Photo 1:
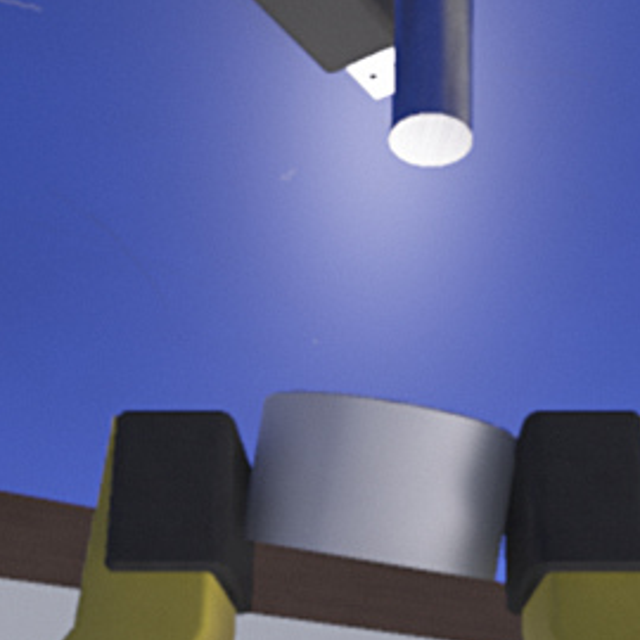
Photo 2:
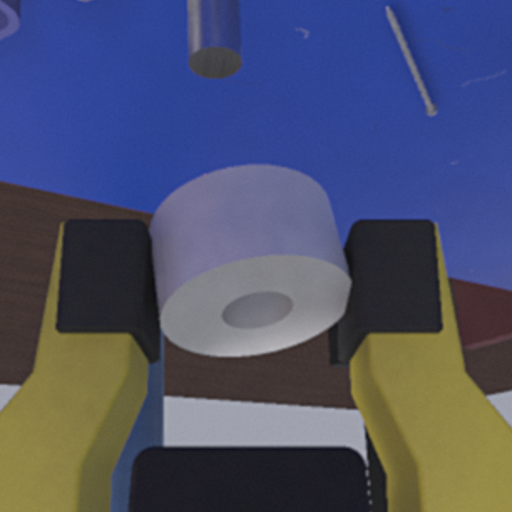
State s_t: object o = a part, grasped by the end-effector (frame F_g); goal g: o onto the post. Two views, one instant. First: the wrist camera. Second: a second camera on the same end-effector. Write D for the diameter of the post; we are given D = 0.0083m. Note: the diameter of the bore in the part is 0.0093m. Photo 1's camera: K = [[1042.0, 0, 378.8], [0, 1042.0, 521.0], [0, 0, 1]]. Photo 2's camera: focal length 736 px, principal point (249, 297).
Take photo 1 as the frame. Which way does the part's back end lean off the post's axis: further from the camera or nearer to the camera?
further
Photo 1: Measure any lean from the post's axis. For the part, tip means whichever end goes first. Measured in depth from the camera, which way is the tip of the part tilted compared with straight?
Toward the camera
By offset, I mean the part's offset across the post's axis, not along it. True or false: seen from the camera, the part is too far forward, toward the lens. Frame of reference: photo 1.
False
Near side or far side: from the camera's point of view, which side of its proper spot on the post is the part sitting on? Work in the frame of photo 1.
Far side
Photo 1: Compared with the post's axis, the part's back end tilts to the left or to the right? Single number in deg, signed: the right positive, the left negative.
-7.7
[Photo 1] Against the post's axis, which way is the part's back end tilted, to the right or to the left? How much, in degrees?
7.7 deg left
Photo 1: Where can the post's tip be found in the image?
(431, 140)
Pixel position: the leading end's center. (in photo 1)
(391, 419)
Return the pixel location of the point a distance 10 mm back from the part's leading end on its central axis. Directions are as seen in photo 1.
(374, 521)
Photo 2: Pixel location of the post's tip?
(215, 63)
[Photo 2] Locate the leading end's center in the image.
(240, 224)
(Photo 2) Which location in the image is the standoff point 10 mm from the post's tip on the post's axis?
(216, 120)
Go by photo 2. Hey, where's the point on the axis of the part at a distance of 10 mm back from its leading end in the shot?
(252, 286)
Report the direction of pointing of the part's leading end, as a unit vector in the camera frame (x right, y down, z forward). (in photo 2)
[-0.16, -0.85, 0.50]
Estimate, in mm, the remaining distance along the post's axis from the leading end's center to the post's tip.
28.5 mm
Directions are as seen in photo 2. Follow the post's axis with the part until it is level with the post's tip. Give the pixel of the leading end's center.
(234, 47)
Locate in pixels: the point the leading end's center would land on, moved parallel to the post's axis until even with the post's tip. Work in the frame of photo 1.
(400, 162)
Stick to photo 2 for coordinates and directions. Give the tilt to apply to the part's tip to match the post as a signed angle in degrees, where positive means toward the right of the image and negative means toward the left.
+7.3°
